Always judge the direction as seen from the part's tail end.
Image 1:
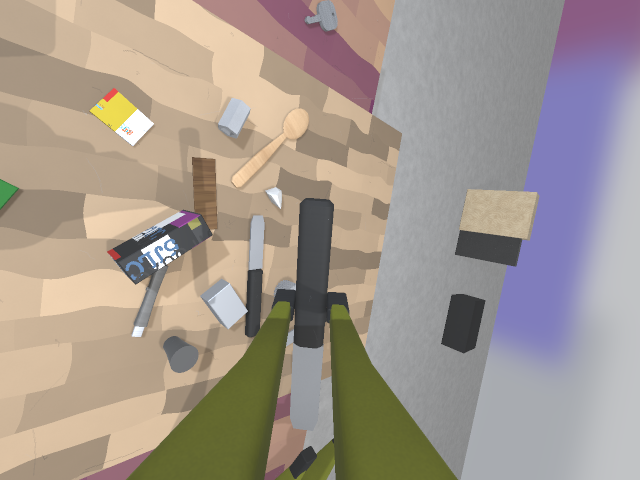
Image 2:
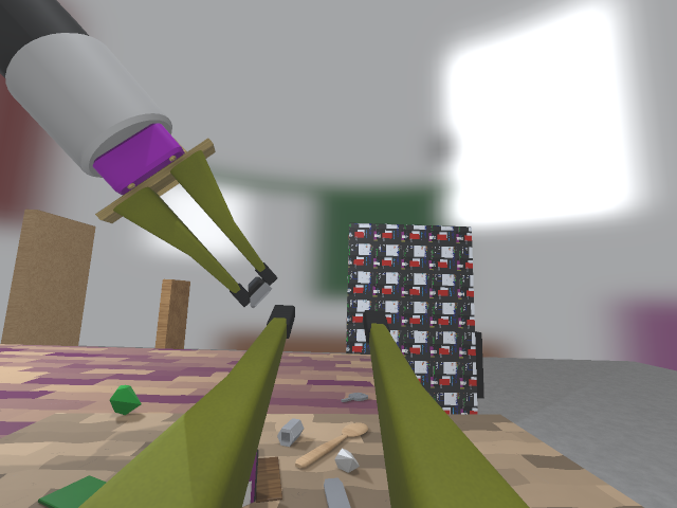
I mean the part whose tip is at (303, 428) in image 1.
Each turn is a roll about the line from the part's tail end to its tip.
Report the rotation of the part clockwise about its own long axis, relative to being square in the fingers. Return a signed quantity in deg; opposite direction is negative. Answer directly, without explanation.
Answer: 5
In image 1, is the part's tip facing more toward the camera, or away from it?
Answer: away
